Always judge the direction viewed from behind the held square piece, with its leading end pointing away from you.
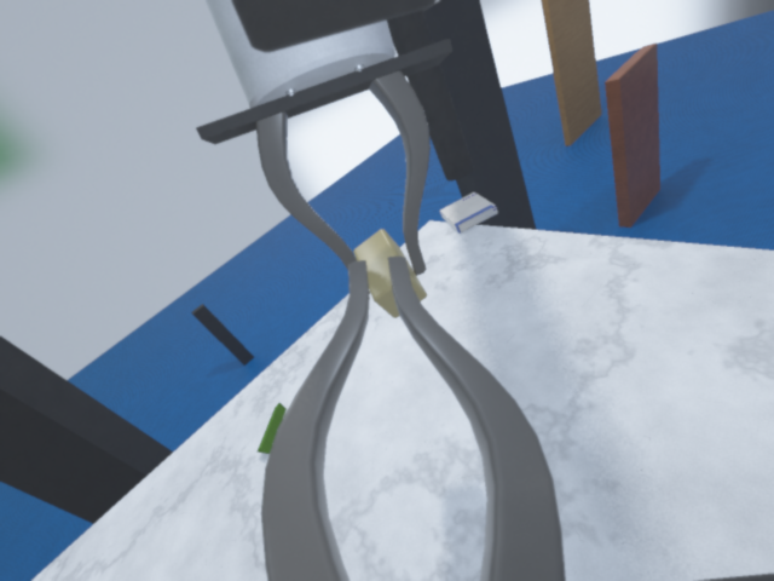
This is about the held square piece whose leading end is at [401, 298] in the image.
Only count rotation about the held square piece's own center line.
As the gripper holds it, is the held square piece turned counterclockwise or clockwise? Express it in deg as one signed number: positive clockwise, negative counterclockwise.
21

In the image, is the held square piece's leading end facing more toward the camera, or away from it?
Toward
